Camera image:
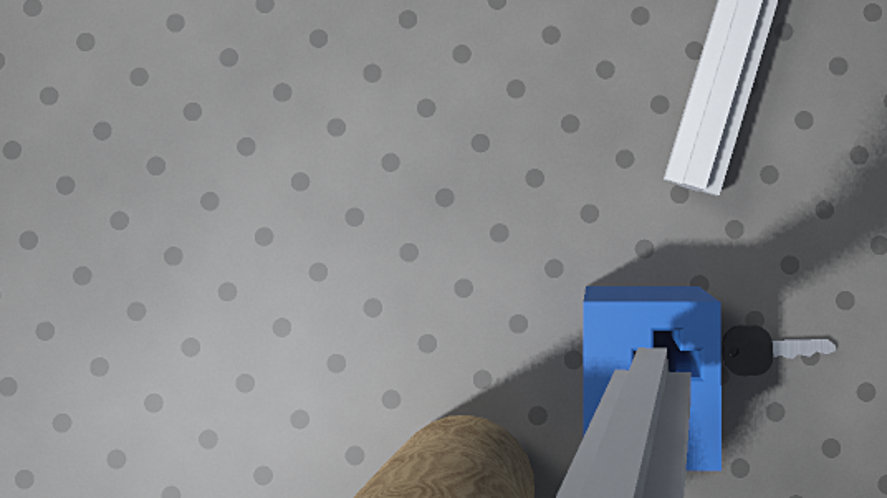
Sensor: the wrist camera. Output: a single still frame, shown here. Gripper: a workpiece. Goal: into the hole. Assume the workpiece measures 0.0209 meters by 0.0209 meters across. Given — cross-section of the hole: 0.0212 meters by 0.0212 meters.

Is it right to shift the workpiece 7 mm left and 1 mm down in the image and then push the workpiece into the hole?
Not yet. That move goes the wrong way. Tilt the workpiece's rear end 9 deg right and 3 deg up in the image, pivoting on its leading end. Shift the workpiece 7 mm right and 1 mm down in the image. Then push it straight in.
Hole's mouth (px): [667, 364]
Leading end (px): [652, 385]
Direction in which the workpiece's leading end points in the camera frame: [0.15, -0.02, 0.99]
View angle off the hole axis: 13 deg
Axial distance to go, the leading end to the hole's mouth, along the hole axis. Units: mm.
Can't tell exactly from nearly end-on: probably 20 to 45 mm. A look from the side would settle it.
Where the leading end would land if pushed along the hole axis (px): [645, 362]
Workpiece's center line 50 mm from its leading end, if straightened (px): [671, 444]
